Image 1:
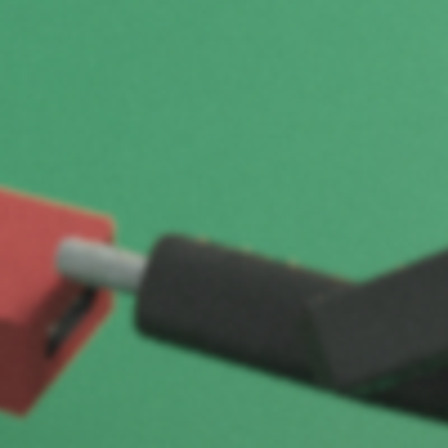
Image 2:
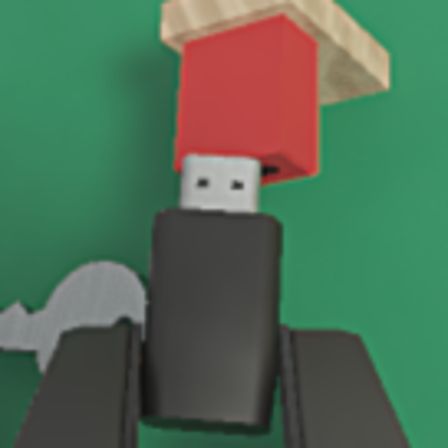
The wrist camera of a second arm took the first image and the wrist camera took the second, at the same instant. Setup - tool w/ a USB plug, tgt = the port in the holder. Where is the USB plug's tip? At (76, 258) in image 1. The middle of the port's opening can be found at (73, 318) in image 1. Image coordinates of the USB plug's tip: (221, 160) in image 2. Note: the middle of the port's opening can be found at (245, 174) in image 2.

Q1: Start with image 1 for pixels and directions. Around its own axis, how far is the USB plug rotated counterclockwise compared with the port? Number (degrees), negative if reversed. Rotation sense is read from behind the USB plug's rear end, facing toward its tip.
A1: -35

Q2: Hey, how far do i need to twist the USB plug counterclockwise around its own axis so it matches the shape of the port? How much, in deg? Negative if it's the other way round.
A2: 35

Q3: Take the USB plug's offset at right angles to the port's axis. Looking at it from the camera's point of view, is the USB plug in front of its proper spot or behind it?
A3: front

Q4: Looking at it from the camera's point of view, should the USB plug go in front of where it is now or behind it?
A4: behind
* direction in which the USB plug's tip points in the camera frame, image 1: [-0.90, -0.24, 0.36]
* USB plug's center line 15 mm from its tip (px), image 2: (213, 293)
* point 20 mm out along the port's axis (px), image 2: (237, 351)
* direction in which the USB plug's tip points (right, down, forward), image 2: [0.08, -0.90, 0.43]
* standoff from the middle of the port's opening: 0.2 mm
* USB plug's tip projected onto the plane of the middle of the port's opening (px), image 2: (222, 158)
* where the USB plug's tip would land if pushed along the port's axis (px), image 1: (74, 258)

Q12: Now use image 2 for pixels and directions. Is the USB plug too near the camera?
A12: Yes

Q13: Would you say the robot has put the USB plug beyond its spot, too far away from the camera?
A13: No
